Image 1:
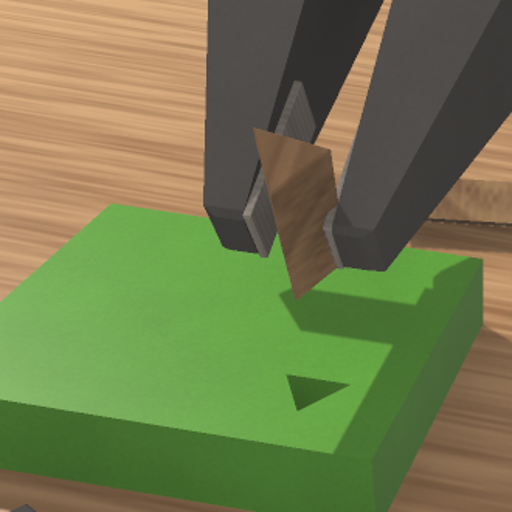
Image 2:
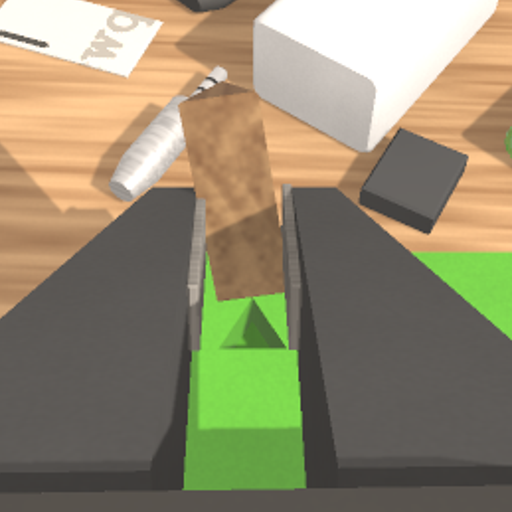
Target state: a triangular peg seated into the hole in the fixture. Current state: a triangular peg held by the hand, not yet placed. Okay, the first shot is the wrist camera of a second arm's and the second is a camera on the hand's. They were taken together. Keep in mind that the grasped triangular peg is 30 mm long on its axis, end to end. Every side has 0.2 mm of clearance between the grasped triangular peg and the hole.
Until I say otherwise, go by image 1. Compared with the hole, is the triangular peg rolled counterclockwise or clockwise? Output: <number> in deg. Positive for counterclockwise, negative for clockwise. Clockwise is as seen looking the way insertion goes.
0
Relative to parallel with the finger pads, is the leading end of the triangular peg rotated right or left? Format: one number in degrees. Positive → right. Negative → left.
-9
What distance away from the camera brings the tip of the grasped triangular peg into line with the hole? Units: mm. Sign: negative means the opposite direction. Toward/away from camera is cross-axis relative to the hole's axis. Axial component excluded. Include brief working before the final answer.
Image 1: leading end at (307, 268), hole at (311, 389)
Image 2: leading end at (255, 287), hole at (252, 331)
Let g be the gap along the axis, d the offset away from image 1's camera, and s the offset to the right in image 1
s ≈ 1.4 mm
In image 1 it looks 18.6 mm out along the axis: 0.84 g + 0.55 d = 18.6
In image 2 it looks 6.2 mm out along the axis: 0.49 g - 0.8 d - 0.36 s = 6.2
Solving: g = 19.7 mm, d = 3.7 mm
Answer: -3.7
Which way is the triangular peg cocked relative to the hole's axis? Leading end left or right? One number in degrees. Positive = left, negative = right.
-3
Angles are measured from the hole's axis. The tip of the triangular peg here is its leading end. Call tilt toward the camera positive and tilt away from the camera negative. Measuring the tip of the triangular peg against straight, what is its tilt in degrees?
-32°
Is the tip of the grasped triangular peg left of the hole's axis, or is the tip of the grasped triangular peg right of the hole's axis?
Right
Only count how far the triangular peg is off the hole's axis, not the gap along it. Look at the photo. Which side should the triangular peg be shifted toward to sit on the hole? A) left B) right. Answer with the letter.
A
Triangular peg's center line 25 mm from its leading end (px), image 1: (288, 176)
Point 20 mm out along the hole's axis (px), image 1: (299, 279)
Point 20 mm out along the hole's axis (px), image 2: (253, 264)
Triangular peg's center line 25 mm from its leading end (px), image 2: (225, 123)
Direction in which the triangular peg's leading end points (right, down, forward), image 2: [0.15, 0.92, 0.36]
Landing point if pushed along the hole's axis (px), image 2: (253, 352)
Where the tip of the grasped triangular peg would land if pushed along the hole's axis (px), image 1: (319, 376)
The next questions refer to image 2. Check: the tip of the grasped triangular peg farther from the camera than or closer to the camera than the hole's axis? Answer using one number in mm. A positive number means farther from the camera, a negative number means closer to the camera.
-4.0
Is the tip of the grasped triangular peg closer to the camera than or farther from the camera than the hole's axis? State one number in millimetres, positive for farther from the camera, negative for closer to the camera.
-4.0
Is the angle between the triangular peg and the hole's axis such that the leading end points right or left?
Right
